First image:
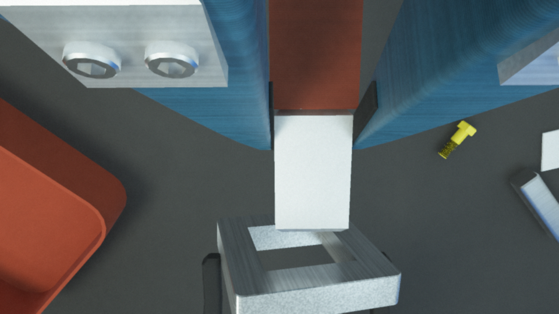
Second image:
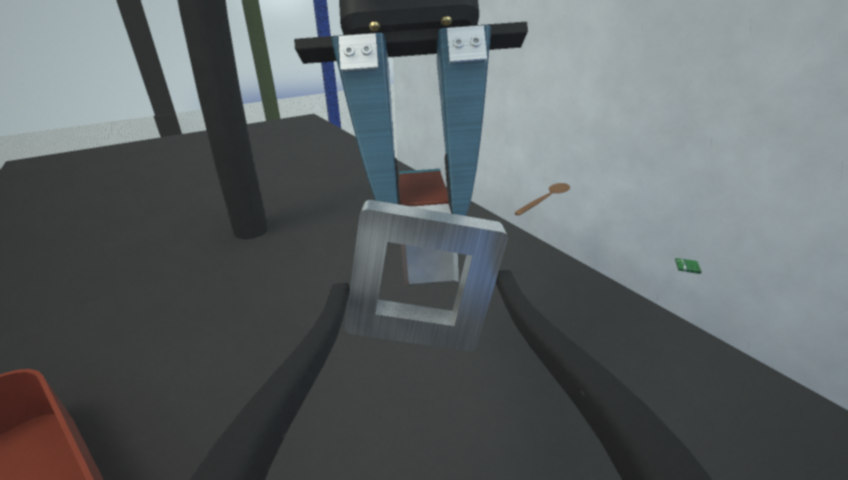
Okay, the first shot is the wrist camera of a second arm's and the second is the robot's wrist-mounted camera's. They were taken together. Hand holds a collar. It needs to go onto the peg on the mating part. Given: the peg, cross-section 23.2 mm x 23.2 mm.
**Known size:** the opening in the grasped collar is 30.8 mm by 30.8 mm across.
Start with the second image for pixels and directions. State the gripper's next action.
Turn the collar 14 degrees counterclockwise, as seen from its back end. Shift the collar 3.7 mm right. Then slide it straight on.
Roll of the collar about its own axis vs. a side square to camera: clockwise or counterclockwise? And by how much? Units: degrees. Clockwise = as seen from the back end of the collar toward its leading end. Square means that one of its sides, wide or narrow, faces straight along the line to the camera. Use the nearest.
clockwise, 11 degrees
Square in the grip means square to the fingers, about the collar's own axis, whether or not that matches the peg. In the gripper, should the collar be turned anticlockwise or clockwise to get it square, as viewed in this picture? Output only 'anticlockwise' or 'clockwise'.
anticlockwise
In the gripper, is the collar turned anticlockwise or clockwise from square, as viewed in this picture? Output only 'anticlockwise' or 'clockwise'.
clockwise
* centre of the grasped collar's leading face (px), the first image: (298, 242)
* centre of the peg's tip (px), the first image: (308, 219)
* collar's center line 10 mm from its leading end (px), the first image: (297, 267)
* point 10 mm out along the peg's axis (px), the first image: (308, 245)
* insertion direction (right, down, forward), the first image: [-0.01, -0.97, -0.25]
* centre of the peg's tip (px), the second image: (430, 261)
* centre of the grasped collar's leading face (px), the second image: (422, 272)
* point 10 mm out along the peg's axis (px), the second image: (431, 273)
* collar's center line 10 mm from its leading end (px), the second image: (422, 285)
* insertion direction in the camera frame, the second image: [-0.04, -0.38, 0.92]
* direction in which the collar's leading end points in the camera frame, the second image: [0.00, -0.39, 0.92]
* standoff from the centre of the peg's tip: 8.9 mm
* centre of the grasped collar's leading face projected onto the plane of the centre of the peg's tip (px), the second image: (421, 262)
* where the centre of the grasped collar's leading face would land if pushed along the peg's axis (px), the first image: (298, 219)
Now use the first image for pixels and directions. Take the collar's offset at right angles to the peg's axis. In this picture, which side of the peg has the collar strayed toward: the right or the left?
It has strayed toward the left.
